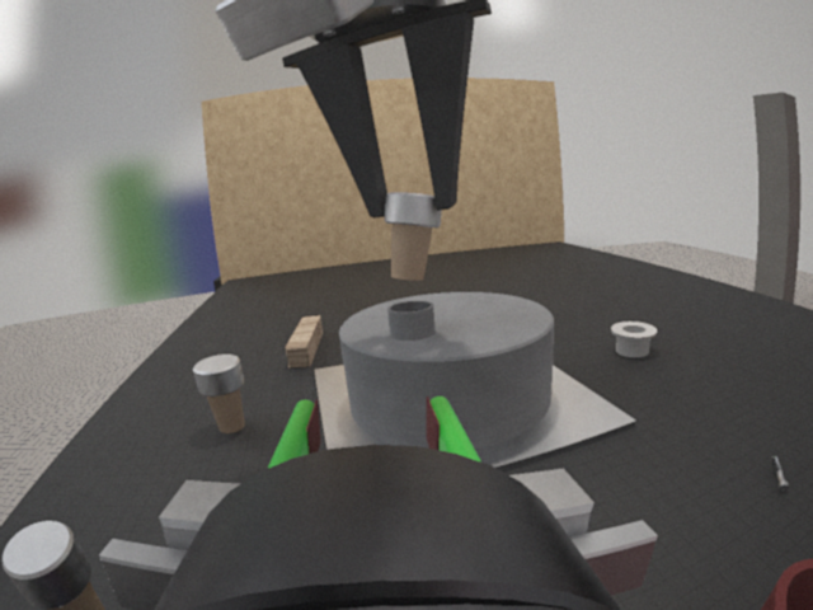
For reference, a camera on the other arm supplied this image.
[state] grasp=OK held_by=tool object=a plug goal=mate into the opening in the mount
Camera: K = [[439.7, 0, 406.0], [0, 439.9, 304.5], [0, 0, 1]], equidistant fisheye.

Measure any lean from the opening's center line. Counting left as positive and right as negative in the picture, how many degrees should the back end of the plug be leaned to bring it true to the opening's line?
10.1°

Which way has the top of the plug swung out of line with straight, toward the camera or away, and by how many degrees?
Away from the camera, 4.7°

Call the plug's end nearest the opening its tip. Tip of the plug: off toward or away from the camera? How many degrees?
Toward, 4.7°

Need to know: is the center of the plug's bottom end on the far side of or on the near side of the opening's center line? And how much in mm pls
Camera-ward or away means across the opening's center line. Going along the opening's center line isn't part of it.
Can't tell exactly from this view: probably between 1.0 mm to the far side and 11.0 mm to the far side. A closer look or another angle would help.
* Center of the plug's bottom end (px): [407, 277]
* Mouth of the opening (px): [410, 306]
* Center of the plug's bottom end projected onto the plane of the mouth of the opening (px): [409, 304]
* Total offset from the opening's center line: 3.0 mm
